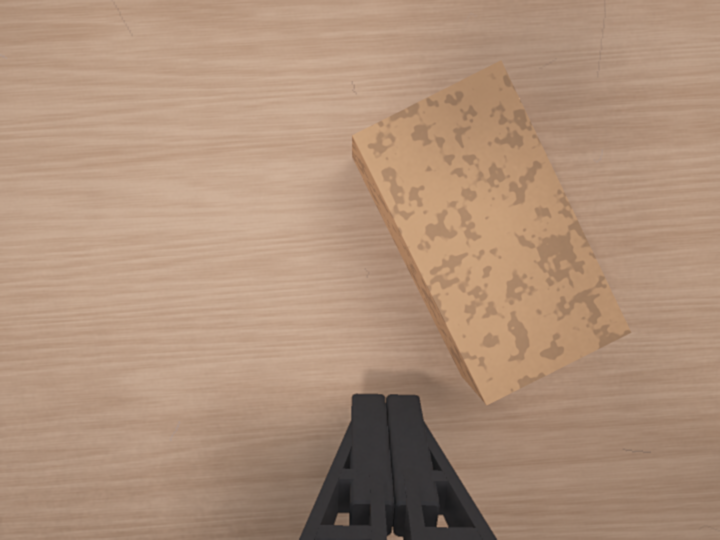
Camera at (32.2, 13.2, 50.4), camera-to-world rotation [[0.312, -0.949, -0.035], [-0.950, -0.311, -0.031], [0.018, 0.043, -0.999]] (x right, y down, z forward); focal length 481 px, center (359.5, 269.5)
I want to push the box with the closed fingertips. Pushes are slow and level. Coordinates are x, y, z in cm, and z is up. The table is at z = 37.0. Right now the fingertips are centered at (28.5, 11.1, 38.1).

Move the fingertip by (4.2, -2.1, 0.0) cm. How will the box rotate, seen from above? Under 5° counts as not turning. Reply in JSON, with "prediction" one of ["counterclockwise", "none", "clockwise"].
{"prediction": "counterclockwise"}

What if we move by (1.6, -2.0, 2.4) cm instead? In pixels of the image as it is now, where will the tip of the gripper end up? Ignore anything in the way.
(506, 405)

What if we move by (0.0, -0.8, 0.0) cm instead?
(414, 417)

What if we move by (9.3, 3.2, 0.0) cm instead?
(380, 22)
